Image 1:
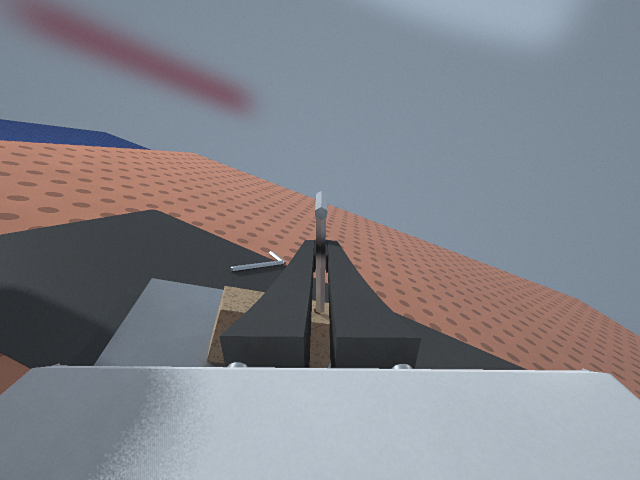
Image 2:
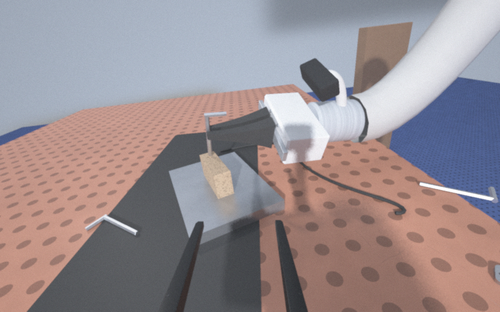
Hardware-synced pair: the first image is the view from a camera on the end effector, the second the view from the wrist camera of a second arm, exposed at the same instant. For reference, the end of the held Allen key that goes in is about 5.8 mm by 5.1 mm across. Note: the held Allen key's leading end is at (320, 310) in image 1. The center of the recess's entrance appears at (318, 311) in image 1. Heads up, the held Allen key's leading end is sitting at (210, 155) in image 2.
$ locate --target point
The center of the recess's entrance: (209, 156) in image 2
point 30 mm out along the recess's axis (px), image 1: (335, 269)
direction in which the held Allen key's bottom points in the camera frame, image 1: [-0.01, 0.91, 0.41]
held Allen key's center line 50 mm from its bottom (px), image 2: (207, 128)
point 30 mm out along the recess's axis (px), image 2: (205, 138)
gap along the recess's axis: 1.9 mm
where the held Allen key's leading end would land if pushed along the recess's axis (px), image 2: (210, 156)
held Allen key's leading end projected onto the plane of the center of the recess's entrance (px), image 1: (319, 313)
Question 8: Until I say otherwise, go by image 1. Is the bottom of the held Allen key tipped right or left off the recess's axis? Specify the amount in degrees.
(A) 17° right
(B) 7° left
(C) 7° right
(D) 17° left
A
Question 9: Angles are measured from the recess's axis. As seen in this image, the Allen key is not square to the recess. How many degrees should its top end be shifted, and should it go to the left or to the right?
17 degrees, to the right
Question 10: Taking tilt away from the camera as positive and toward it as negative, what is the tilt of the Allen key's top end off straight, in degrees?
-10°
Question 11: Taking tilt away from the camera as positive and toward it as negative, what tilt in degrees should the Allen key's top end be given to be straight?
+10°
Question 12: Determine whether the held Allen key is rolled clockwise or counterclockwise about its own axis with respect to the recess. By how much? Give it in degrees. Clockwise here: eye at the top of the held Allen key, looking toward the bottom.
Hard to tell from this view: probably between 46° clockwise and 1° clockwise. I'd look again from closer, or from another side.
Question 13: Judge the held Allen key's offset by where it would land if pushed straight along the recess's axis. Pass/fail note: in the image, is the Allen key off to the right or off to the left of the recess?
Off to the right
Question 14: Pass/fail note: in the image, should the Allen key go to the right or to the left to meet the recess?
To the left
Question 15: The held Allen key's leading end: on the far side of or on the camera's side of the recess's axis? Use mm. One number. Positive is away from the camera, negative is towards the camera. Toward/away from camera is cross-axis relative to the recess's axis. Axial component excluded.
-1.3
